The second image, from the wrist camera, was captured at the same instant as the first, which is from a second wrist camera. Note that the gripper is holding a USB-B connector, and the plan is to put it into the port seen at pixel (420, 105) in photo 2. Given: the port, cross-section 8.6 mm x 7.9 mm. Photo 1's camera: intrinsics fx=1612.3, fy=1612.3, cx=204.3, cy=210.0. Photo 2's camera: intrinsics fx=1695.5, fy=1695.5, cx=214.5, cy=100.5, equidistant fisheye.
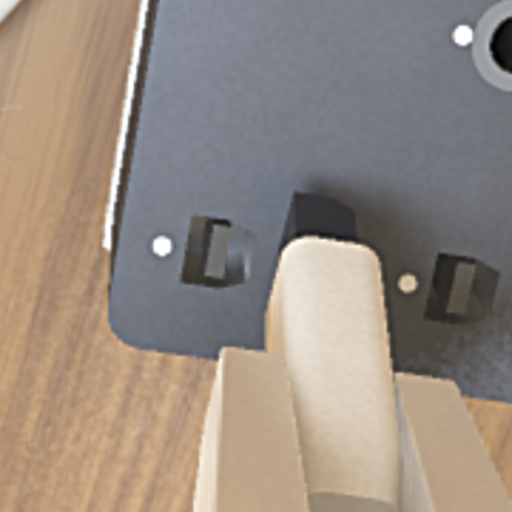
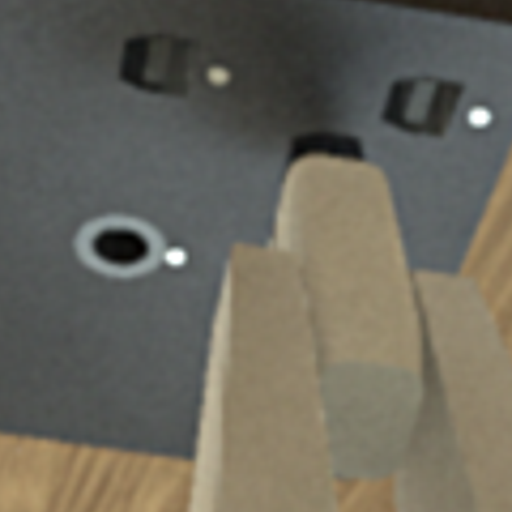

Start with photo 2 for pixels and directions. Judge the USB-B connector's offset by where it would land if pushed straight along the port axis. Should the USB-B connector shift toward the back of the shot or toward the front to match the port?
Toward the front
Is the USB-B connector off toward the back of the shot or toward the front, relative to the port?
Toward the back
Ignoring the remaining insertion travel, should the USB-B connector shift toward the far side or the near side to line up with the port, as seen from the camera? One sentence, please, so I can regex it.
It should shift toward the near side.
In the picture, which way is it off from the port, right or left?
left
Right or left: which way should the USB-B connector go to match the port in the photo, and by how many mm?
Right, 11.4 mm
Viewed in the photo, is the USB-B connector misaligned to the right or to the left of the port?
Left
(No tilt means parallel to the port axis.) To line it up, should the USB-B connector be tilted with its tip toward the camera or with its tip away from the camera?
Tilt it 18° with its tip toward the camera.
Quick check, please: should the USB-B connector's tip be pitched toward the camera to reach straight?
Yes
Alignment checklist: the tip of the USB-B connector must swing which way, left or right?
right
